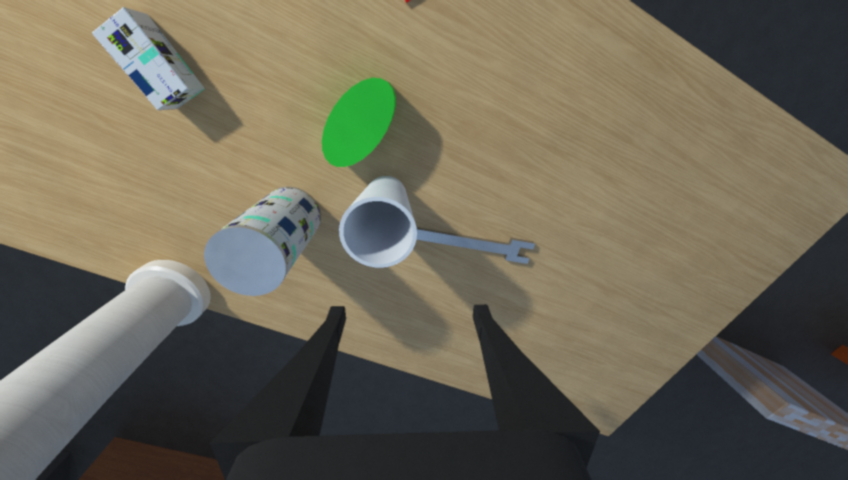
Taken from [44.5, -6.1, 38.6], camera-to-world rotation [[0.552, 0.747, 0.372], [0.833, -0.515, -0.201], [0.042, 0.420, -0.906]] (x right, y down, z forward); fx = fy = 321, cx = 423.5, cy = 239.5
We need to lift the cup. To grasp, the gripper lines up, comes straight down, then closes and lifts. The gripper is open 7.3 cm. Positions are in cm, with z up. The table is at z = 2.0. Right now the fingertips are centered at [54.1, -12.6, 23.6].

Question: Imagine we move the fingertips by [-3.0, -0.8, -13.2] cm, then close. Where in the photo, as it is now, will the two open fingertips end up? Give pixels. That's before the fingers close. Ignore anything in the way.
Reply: [343, 205] and [423, 205]

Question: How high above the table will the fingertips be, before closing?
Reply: 8.3 cm

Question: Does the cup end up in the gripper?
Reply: Yes

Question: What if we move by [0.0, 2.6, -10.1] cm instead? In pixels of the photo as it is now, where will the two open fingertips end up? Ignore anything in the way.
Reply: [392, 222] and [478, 222]

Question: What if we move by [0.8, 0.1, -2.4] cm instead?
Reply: [361, 295] and [473, 294]

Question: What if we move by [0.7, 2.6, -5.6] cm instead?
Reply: [394, 253] and [494, 252]

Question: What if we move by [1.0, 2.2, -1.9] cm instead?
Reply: [389, 287] and [504, 286]
